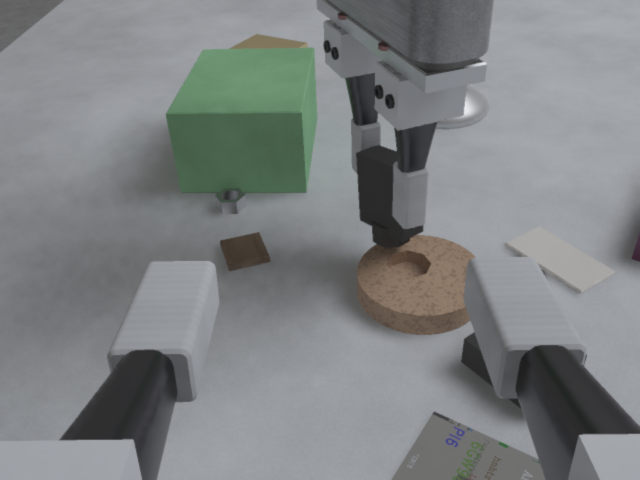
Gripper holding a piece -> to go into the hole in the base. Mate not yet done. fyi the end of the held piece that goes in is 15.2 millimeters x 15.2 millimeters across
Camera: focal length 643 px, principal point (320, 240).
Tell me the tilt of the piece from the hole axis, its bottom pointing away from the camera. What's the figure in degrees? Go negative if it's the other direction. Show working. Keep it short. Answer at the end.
Bottom at (391, 238)
30 mm back along its center line: (389, 172)
If it were straight, that would be at (393, 176)
The difference has a component of 4.3 px away from the camera
At about 1.32 px/mm, that's 4.3 / 1.32 = 3.3 mm
Its top leans asin(3.3 / 30) = 6° that way, so its bottom points toward the camera
Final answer: -6

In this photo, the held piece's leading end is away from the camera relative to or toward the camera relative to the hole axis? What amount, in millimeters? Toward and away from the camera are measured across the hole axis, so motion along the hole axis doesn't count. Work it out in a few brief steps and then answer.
Bottom at (391, 238), hole at (408, 263)
Gap along the axis ≈ 4.1 mm
Pushed straight in, it lands at (391, 246)
Its miss has a component of 16.4 px away from the camera
Scale that way ≈ 1.49 px/mm
Offset = 16.4 / 1.49 = 11.0 mm
Final answer: 11.0 mm away

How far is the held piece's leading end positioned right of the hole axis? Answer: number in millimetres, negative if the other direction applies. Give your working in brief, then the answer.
Bottom at (391, 238), hole at (408, 263)
Gap along the axis ≈ 4.1 mm
Pushed straight in, it lands at (391, 246)
Its miss has a component of 18.5 px left
Scale that way ≈ 2.45 px/mm
Offset = 18.5 / 2.45 = 7.6 mm
Final answer: -7.6

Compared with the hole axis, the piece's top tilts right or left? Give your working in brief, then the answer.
Bottom at (391, 238)
30 mm back along its center line: (389, 172)
If it were straight, that would be at (393, 176)
The difference has a component of 4.4 px left
At about 2.58 px/mm, that's 4.4 / 2.58 = 1.7 mm
Its top leans asin(1.7 / 30) = 3° that way, so its bottom points right
Final answer: Left

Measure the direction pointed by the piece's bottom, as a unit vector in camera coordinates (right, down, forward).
[0.08, 0.86, 0.50]

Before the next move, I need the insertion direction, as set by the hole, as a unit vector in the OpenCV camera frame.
[0.04, 0.80, 0.59]

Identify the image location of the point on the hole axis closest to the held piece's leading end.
(409, 255)
